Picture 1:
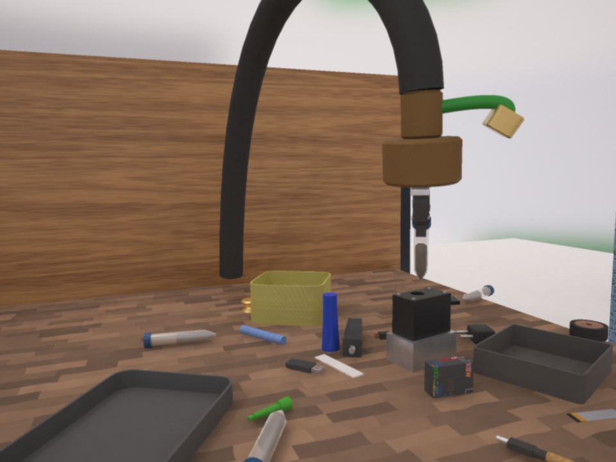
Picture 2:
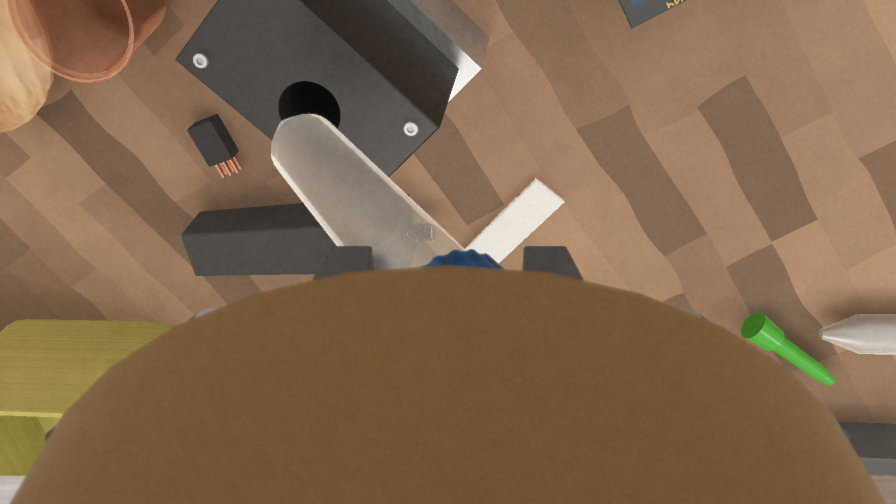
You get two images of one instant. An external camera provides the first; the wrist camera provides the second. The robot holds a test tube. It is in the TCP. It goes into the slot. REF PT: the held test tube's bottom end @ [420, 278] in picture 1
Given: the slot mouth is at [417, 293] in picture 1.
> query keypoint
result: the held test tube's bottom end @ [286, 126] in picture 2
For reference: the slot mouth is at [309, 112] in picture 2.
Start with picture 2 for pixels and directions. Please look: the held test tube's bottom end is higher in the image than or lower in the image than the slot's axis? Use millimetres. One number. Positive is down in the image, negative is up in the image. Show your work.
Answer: Leading end at [286, 126], slot at [309, 112]
Gap along the axis ≈ 19.2 mm
Pushed straight in, it lands at [307, 99]
Its miss has a component of 12.7 px up in the image
Scale that way ≈ 3.49 px/mm
Offset = 12.7 / 3.49 = 3.6 mm
Final answer: -3.6

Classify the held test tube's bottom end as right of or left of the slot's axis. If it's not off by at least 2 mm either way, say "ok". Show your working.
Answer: Leading end at [286, 126], slot at [309, 112]
Gap along the axis ≈ 19.2 mm
Pushed straight in, it lands at [307, 99]
Its miss has a component of 0.1 px left
Scale that way ≈ 3.56 px/mm
Offset = 0.1 / 3.56 = 0.0 mm
Final answer: ok
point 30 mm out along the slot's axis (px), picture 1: [417, 269]
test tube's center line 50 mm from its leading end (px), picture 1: [421, 249]
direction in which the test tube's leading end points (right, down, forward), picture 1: [0.15, 0.75, 0.64]
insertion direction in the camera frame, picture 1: [0.02, 0.99, 0.12]
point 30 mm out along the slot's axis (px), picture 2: [274, 158]
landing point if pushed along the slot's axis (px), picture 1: [420, 293]
